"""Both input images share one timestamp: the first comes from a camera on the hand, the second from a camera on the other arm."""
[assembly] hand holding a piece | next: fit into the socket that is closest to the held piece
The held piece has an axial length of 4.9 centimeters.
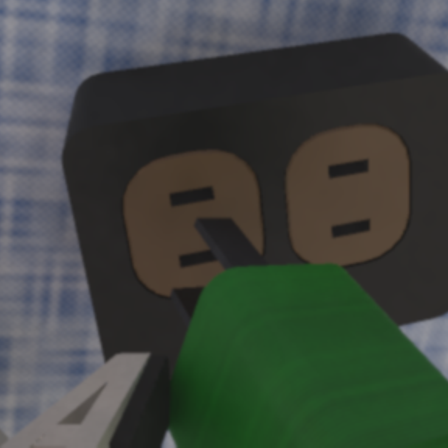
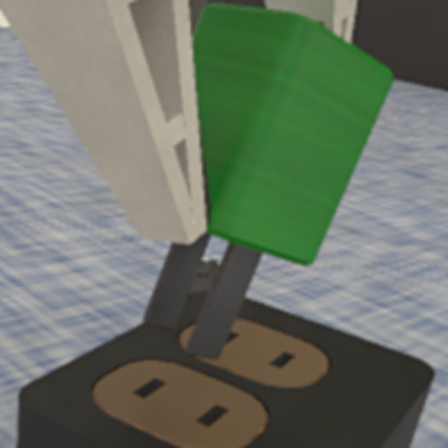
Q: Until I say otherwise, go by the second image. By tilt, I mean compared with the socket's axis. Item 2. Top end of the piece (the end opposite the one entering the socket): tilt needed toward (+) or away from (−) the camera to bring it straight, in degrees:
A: 14°
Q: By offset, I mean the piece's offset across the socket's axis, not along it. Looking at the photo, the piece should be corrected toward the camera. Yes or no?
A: Yes
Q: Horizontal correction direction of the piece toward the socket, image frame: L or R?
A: R
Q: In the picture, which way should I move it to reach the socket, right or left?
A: right
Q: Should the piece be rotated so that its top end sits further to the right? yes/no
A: no
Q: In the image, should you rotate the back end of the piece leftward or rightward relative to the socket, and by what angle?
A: Leftward, 13°
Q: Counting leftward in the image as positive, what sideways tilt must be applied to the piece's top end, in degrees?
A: 13°
